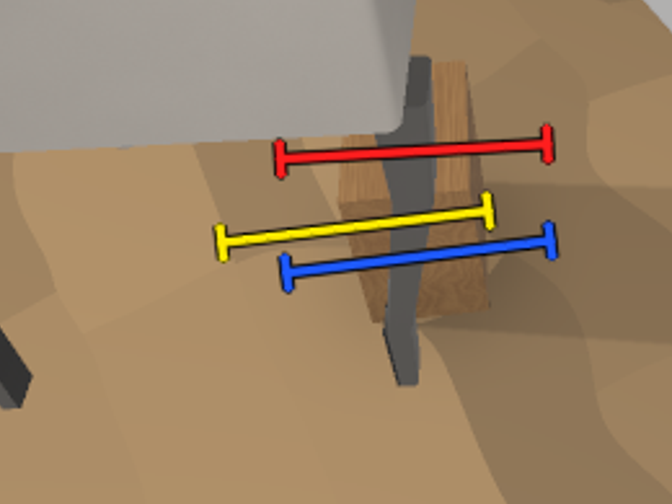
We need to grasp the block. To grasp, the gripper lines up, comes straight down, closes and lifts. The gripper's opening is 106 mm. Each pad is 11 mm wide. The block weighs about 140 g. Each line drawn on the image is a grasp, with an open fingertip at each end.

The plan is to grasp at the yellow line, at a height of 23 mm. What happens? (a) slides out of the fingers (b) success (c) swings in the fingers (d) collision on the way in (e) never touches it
b
